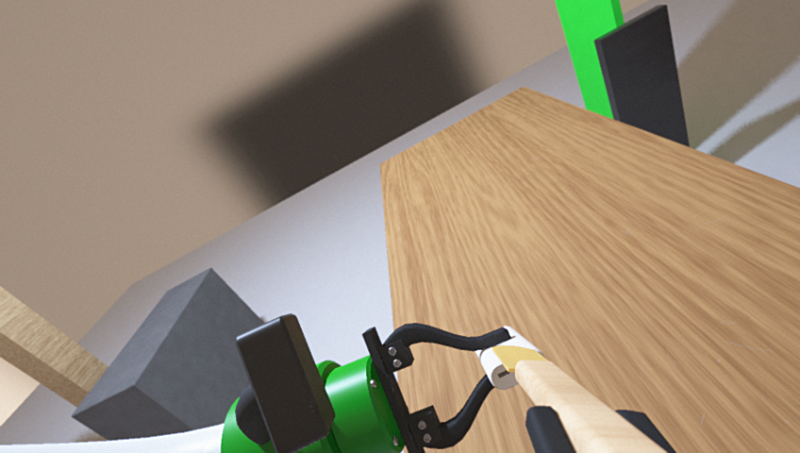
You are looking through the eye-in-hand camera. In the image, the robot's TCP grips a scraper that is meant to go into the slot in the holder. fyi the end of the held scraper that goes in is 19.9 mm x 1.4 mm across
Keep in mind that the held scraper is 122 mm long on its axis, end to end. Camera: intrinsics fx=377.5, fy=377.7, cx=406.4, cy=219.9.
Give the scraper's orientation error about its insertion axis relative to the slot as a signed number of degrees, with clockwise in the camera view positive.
26°

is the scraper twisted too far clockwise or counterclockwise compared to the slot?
clockwise

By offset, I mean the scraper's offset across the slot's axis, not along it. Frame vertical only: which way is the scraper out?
Toward the top

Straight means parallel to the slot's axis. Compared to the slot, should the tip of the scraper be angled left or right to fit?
Right.

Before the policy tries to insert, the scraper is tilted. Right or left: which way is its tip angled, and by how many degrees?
Left, 2 degrees

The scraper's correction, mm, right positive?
6.1 mm

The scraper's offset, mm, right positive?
-6.1 mm
